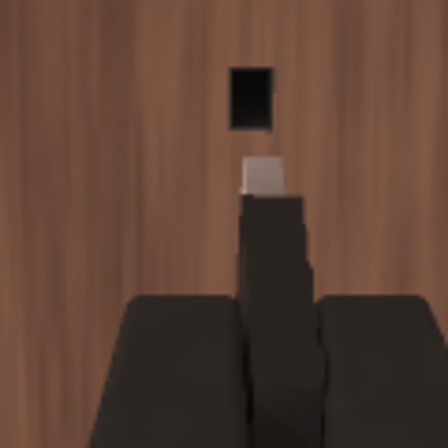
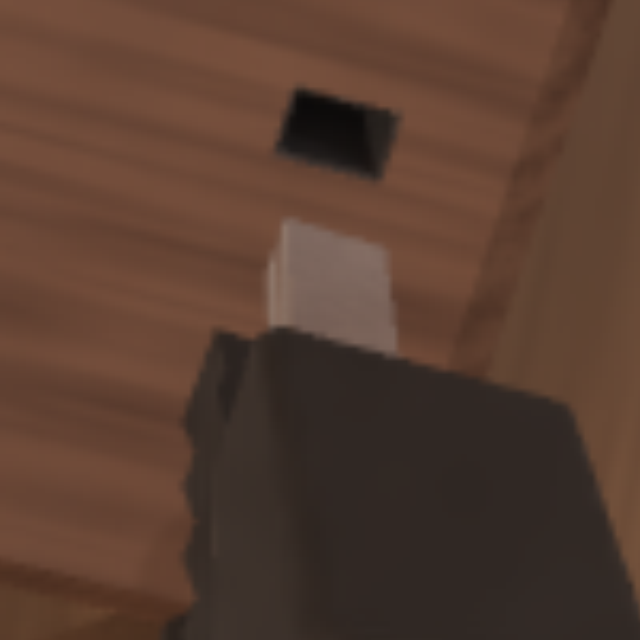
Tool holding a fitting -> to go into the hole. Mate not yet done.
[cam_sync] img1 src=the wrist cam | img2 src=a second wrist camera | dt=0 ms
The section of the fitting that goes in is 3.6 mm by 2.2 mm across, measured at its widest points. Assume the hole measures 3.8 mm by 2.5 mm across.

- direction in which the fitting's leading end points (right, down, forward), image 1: [0.00, -0.33, 0.95]
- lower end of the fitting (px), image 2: (325, 260)
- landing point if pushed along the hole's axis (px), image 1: (255, 118)
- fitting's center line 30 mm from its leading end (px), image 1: (279, 409)
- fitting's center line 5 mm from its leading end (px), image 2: (329, 314)
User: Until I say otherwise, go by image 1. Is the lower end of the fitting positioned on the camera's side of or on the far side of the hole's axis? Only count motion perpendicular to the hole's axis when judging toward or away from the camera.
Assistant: far side
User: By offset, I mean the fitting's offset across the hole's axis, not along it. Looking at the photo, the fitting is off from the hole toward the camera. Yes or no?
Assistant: No
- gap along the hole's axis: 12.8 mm
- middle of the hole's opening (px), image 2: (337, 134)
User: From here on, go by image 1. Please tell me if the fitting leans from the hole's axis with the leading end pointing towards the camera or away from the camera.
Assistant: towards
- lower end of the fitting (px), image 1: (260, 184)
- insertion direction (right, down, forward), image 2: [-0.04, -0.33, 0.94]
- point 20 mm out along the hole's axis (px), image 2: (379, 340)
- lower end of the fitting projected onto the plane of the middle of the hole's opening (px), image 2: (302, 133)
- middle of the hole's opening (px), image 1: (250, 99)
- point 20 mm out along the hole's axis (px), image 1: (258, 204)
